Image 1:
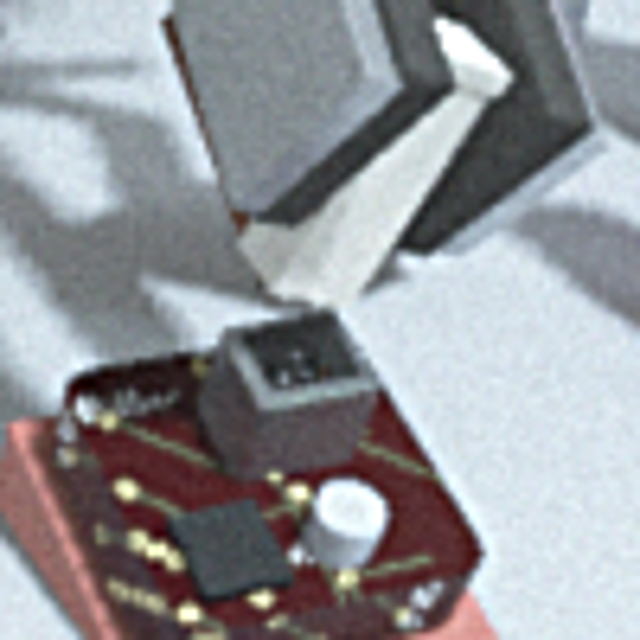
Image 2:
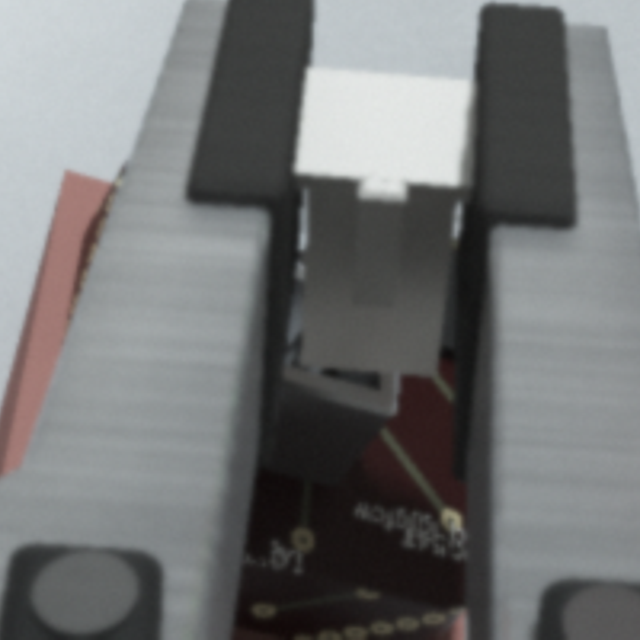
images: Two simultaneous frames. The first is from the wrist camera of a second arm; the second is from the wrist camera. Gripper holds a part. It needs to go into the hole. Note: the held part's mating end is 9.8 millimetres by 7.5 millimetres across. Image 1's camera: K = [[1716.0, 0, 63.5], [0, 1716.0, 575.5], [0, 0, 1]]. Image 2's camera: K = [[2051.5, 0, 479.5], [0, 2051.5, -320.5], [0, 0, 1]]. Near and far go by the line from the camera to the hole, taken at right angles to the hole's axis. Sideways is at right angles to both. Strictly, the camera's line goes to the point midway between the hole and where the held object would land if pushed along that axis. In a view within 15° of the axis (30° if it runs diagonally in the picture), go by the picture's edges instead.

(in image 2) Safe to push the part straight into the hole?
No. Tilt the part's rear end 15.7 deg right and 15.3 deg farther from the camera, pivoting on its tip. Shift the part 2.8 mm left and 2.5 mm farther from the camera. Then guide it straight in.
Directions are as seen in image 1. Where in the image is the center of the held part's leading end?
(292, 279)
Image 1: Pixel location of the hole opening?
(301, 354)
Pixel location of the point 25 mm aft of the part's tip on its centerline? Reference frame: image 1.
(437, 47)
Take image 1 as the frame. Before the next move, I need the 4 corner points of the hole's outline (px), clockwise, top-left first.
(239, 334), (329, 319), (364, 375), (272, 392)
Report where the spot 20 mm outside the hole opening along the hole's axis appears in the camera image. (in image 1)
(358, 194)
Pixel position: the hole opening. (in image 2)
(322, 329)
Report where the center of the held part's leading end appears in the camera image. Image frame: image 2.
(372, 325)
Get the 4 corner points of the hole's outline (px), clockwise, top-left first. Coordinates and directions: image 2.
(266, 269), (384, 303), (380, 391), (256, 357)
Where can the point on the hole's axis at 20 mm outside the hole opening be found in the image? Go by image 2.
(431, 180)
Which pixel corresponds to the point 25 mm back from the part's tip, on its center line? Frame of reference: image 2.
(387, 133)
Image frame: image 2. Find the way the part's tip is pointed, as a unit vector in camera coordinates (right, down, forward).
[-0.08, 0.72, 0.69]
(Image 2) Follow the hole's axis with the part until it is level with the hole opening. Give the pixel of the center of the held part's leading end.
(335, 374)
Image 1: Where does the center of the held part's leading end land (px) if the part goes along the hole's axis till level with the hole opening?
(274, 331)
